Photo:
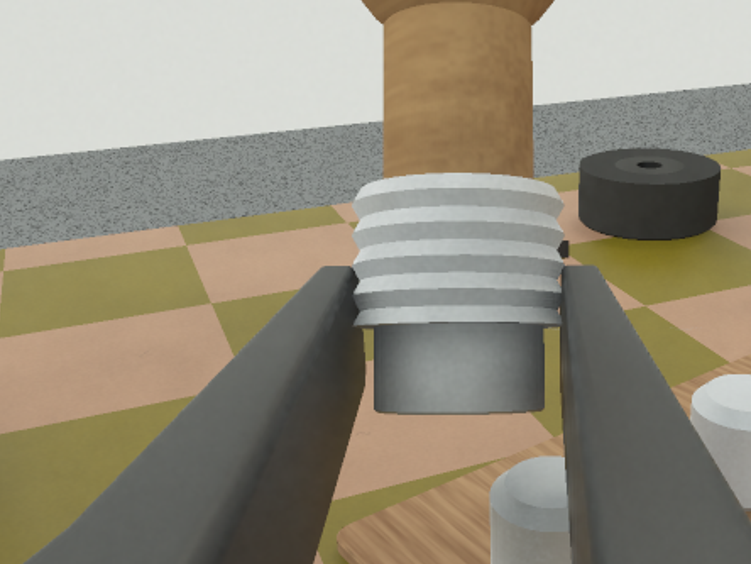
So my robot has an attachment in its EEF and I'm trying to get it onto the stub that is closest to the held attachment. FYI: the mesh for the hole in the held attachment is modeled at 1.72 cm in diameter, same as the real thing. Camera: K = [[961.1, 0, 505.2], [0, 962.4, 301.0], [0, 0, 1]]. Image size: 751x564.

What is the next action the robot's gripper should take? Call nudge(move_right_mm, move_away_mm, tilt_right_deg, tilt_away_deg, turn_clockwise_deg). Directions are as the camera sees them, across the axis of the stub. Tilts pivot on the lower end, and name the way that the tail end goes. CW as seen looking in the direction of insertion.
nudge(11.2, 2.7, 0, -27, 0)
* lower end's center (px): (459, 410)
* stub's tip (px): (551, 481)
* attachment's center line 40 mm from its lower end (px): (458, 83)
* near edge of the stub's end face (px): (553, 508)
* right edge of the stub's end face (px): (598, 480)
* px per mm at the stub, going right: 7.8
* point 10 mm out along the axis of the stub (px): (552, 412)
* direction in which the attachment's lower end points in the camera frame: [0.01, 1.00, -0.07]
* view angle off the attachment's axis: 87.4°
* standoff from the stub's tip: 12 mm
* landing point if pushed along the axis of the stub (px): (462, 494)
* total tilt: 26.6°
